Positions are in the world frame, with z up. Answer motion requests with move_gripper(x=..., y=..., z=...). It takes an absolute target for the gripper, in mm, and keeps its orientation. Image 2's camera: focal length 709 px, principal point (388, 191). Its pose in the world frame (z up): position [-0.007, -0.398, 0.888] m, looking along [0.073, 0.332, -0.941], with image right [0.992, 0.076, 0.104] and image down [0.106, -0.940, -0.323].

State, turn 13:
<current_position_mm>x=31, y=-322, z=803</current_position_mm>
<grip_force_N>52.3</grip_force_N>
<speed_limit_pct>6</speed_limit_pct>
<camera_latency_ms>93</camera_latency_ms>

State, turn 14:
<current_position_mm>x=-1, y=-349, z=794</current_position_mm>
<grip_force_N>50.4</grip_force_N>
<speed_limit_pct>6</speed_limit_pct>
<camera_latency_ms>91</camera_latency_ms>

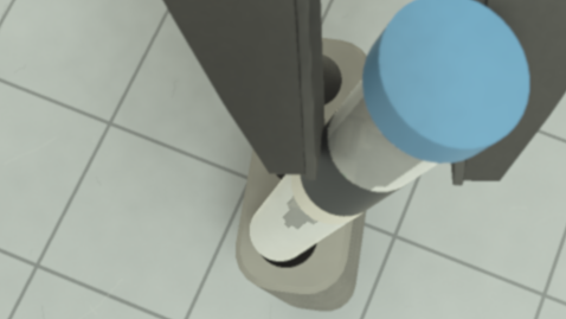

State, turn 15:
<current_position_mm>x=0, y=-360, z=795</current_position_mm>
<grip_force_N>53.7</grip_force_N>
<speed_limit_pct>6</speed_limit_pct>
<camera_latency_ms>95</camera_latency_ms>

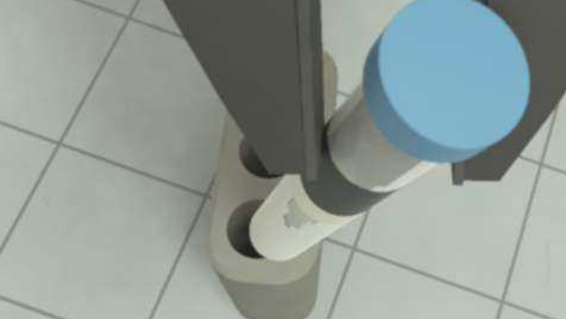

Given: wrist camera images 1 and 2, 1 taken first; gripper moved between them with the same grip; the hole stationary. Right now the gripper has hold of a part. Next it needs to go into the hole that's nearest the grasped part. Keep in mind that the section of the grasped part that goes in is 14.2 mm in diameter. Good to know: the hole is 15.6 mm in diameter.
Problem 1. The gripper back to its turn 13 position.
move_gripper(x=31, y=-322, z=803)
